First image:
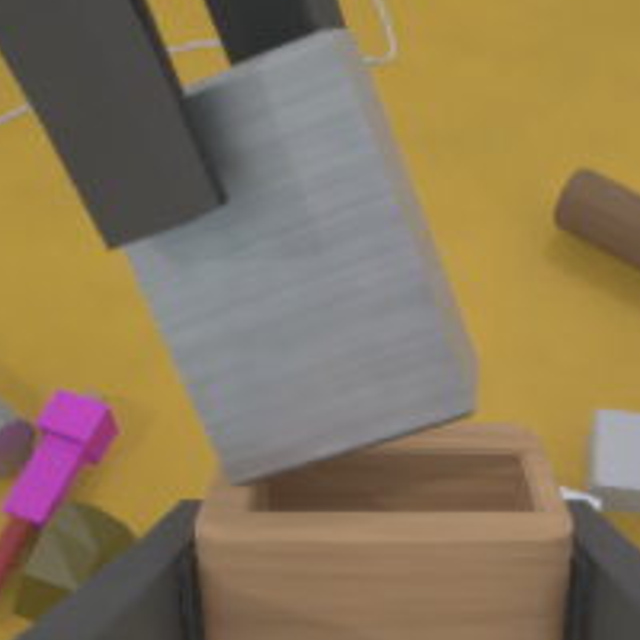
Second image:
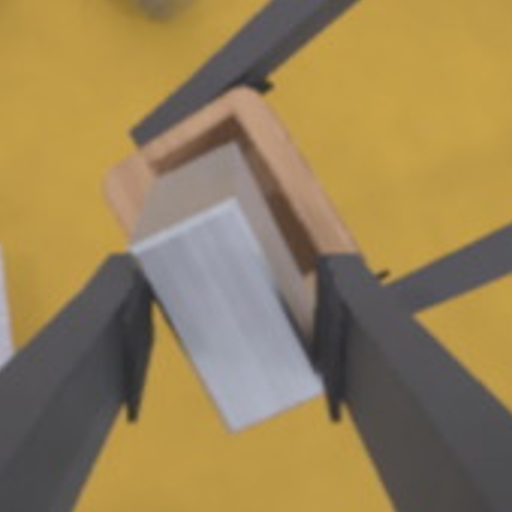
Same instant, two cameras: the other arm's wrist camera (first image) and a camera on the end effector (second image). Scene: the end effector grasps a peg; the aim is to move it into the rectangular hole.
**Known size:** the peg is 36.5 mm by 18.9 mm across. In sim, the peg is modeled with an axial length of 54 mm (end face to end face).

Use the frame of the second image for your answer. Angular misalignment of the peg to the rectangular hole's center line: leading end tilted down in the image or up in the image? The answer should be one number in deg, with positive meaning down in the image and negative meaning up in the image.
-18

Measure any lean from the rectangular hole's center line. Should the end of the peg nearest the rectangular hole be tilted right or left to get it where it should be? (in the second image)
right

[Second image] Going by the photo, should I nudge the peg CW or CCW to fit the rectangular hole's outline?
Nudge it 7° CCW.

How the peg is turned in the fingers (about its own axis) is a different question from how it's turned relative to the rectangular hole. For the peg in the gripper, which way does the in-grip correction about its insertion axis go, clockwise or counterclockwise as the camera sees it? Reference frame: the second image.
clockwise

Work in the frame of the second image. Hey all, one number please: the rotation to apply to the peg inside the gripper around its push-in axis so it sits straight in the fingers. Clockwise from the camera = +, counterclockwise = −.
26°

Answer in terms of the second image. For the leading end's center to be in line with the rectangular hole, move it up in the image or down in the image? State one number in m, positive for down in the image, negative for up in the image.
-0.005

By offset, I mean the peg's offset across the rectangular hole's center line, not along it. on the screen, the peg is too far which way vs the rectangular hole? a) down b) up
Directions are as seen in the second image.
a
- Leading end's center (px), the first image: (361, 429)
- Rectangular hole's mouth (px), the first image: (393, 478)
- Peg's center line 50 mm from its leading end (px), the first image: (227, 104)
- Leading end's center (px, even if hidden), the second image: (232, 235)
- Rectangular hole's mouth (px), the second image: (236, 212)
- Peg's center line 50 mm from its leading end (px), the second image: (231, 316)
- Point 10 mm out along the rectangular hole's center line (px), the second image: (227, 209)
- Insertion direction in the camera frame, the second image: [0.18, 0.10, 0.98]
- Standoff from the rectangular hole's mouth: 0.007 m
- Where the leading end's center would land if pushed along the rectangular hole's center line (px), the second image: (238, 236)
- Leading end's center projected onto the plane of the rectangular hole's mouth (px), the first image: (361, 471)
